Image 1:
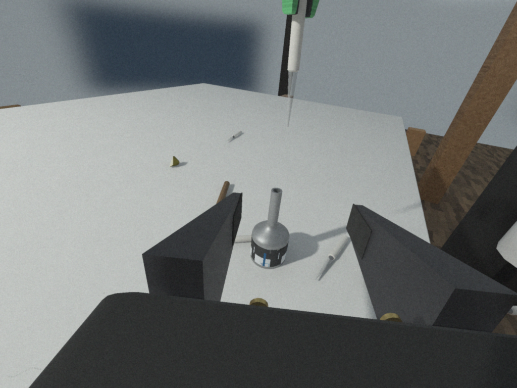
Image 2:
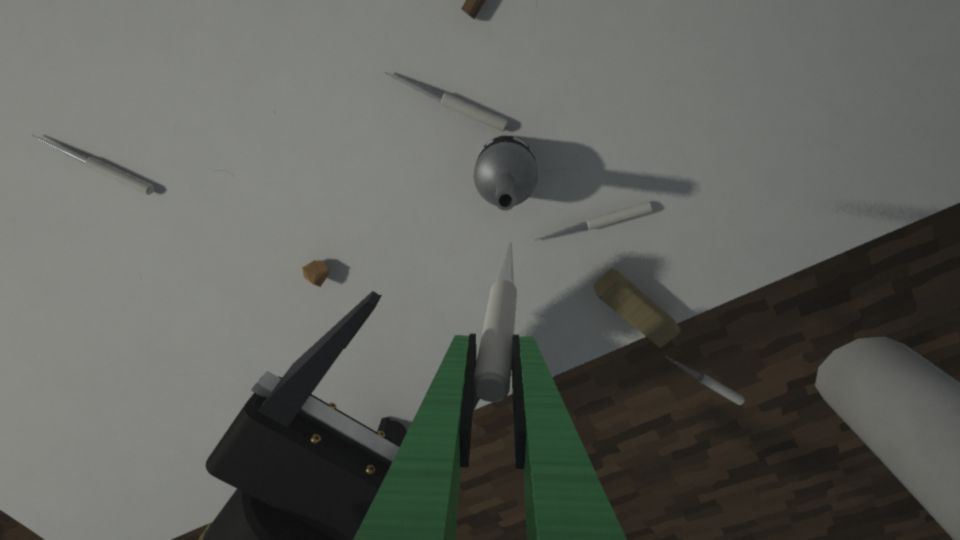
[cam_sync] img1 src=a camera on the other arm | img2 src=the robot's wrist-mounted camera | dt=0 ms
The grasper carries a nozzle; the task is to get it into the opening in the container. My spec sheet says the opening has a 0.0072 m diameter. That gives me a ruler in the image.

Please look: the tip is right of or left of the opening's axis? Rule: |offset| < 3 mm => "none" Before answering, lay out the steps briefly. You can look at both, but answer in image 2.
Tip at (510, 243), opening at (505, 200)
Gap along the axis ≈ 60.8 mm
Pushed straight in, it lands at (509, 200)
Its miss has a component of 4.1 px right
Scale that way ≈ 1.92 px/mm
Offset = 4.1 / 1.92 = 2.1 mm
So: none
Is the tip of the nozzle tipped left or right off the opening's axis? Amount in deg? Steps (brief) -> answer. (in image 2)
Tip at (510, 243)
50 mm back along its center line: (501, 306)
If it were straight, that would be at (511, 307)
The difference has a component of 9.8 px left
At about 3.47 px/mm, that's 9.8 / 3.47 = 2.8 mm
Its back end leans asin(2.8 / 50) = 3° that way, so its tip points right
So: right, 3 deg
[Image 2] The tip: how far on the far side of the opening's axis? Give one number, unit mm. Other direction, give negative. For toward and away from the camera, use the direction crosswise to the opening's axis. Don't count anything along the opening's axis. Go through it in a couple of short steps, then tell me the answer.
Image 2: tip at (510, 243), opening at (505, 200)
Image 1: tip at (287, 126), opening at (276, 190)
Let g be the gap along the axis, d the offset away from image 2's camera, and s the offset to the right in image 2
s ≈ 2.1 mm
In image 2 it looks 16.5 mm out along the axis: 0.28 g + 0.96 d - 0.02 s = 16.5
In image 1 it looks 52.5 mm out along the axis: 0.85 g - 0.39 d + 0.35 s = 52.5
Solving: g = 60.7 mm, d = -0.5 mm
So: -0.5
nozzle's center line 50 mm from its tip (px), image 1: (294, 54)
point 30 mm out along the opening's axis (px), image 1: (280, 161)
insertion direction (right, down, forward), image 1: [-0.08, 0.83, 0.55]
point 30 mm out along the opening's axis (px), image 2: (505, 218)
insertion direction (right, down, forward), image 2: [0.06, -0.43, 0.90]
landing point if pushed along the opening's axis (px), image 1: (278, 189)
